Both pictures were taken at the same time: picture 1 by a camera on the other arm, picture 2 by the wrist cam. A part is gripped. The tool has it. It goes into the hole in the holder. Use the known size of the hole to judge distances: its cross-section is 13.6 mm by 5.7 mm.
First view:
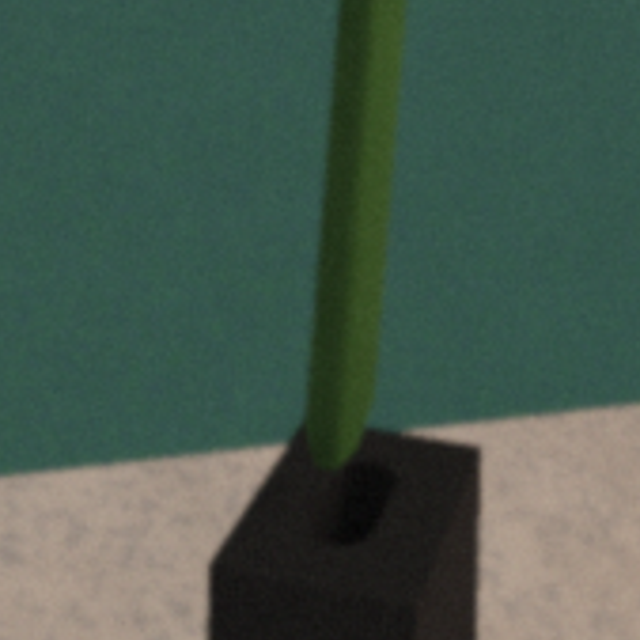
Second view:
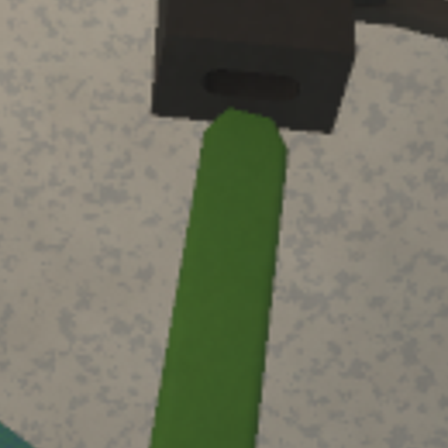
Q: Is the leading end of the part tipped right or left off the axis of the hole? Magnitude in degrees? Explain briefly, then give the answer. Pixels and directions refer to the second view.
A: Leading end at (249, 118)
30 mm back along its center line: (219, 328)
If it were straight, that would be at (250, 337)
The difference has a component of 30.7 px left
At about 8.57 px/mm, that's 30.7 / 8.57 = 3.6 mm
Its back end leans asin(3.6 / 30) = 7° that way, so its leading end points right
=> Right, 7°
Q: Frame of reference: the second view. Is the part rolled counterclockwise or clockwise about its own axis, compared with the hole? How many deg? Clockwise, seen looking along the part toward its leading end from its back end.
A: Clockwise, 3°
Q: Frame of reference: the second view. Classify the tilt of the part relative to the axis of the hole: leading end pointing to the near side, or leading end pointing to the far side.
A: Far side
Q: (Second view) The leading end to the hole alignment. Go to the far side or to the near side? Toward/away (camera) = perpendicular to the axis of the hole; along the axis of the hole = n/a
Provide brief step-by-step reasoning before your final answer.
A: The second view: leading end at (249, 118), hole at (251, 85)
The first view: leading end at (336, 454), hole at (354, 501)
Let g be the gap along the axis, d the offset away from the second view's camera, and s the offset to the right in the second view
s ≈ -0.3 mm
In the second view it looks 4.2 mm out along the axis: 0.8 g + 0.6 d = 4.2
In the first view it looks -1.7 mm across the axis (right is positive): -0.99 d - 0.12 s = -1.7
Solving: g = 3.9 mm, d = 1.8 mm
=> Near side
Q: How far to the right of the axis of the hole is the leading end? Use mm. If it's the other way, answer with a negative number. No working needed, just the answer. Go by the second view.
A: -0.3
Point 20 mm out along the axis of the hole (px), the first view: (359, 282)
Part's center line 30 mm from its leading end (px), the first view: (364, 115)
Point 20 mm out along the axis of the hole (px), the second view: (252, 219)
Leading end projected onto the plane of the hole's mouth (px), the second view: (249, 93)
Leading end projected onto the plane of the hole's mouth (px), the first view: (336, 498)
